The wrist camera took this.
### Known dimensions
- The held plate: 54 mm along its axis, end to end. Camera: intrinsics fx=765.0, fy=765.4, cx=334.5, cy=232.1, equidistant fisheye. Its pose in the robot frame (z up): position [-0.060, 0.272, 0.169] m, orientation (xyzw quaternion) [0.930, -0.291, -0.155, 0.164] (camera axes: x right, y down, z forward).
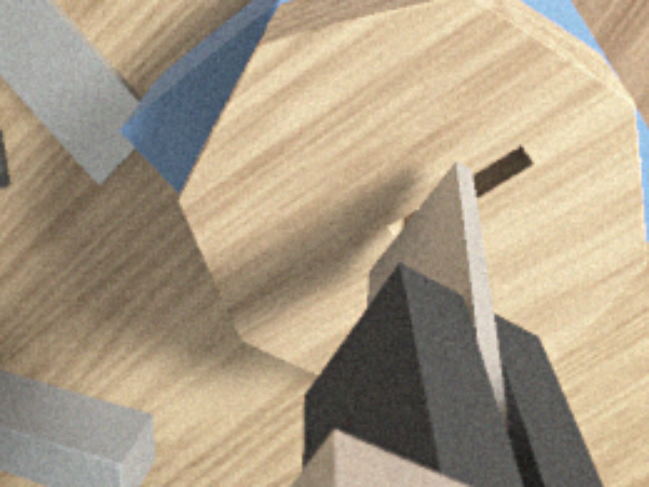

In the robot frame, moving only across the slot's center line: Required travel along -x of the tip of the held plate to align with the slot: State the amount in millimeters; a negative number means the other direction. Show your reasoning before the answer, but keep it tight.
Move right ≈ 7.3 mm, along [0.87, -0.49, -0.10]
Move farther from the camera ≈ -0.9 mm, along [-0.50, -0.85, -0.17]
x: 7.3 × 0.87 + -0.9 × -0.5 = 6.8 mm
Answer: -6.8
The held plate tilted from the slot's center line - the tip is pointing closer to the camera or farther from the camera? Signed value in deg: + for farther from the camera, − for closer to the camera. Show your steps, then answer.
Tip at (418, 221)
10 mm back along its center line: (419, 258)
If it were straight, that would be at (419, 256)
The difference has a component of 1.1 px farther from the camera
At about 5.48 px/mm, that's 1.1 / 5.48 = 0.2 mm
Its back end leans asin(0.2 / 10) = 1° that way, so its tip points closer to the camera
Answer: -1
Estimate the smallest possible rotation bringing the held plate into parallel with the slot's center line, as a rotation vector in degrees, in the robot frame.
[-1, 1, 0]
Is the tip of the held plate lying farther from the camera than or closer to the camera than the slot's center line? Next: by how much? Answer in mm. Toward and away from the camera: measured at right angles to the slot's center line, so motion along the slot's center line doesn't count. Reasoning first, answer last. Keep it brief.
Tip at (418, 221), slot at (460, 196)
Gap along the axis ≈ 5.4 mm
Pushed straight in, it lands at (417, 204)
Its miss has a component of 4.6 px farther from the camera
Scale that way ≈ 5.17 px/mm
Offset = 4.6 / 5.17 = 0.9 mm
Answer: 0.9 mm farther
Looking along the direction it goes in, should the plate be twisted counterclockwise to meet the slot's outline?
No.
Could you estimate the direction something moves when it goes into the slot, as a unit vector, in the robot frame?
[0.00, 0.20, -0.98]
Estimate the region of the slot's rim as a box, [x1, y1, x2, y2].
[389, 146, 533, 243]
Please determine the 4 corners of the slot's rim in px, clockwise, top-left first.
(389, 227), (520, 146), (533, 165), (403, 243)
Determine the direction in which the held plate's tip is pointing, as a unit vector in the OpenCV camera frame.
[0.07, -0.56, 0.83]
